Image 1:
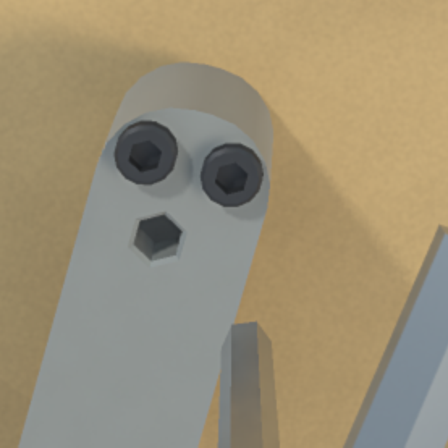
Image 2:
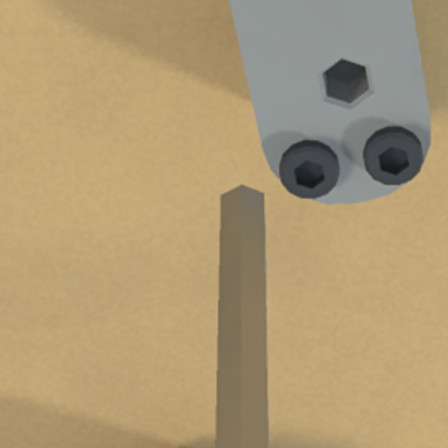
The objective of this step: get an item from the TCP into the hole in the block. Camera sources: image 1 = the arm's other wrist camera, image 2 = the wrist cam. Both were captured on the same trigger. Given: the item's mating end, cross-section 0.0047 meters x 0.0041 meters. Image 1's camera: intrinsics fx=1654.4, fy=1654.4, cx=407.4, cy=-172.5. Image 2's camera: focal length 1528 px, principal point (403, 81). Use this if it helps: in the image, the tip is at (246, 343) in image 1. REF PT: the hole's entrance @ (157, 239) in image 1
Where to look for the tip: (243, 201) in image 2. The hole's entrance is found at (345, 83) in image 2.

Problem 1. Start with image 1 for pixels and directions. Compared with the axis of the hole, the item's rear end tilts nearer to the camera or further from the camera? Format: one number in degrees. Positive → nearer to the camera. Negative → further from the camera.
10
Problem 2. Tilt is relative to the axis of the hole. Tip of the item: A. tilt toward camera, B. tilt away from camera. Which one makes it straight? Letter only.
A
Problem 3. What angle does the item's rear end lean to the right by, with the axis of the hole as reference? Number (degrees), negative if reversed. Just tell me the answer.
1
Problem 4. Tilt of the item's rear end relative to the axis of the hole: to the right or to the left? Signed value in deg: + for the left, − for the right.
-1
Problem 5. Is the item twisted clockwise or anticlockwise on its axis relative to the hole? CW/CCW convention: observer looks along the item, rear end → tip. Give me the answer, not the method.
Clockwise
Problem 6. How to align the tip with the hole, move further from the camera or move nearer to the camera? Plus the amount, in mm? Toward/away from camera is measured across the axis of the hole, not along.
Nearer, 0.5 mm
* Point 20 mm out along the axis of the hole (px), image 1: (138, 319)
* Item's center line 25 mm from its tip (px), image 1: (248, 427)
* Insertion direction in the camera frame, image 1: [-0.06, -0.13, 0.99]
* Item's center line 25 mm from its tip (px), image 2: (242, 398)
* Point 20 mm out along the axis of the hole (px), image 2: (349, 172)
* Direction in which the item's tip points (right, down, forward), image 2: [-0.08, -0.58, 0.81]
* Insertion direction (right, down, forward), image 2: [-0.05, -0.42, 0.90]
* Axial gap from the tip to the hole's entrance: 21.0 mm
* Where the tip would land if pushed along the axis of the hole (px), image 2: (251, 104)
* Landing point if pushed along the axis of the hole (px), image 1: (253, 257)
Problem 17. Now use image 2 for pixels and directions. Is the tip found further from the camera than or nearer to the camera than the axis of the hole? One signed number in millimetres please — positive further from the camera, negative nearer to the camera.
2.8
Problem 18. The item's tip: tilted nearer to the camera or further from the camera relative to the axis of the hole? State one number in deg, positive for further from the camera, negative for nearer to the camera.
-10
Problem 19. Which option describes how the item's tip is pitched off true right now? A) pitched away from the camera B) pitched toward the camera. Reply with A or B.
B
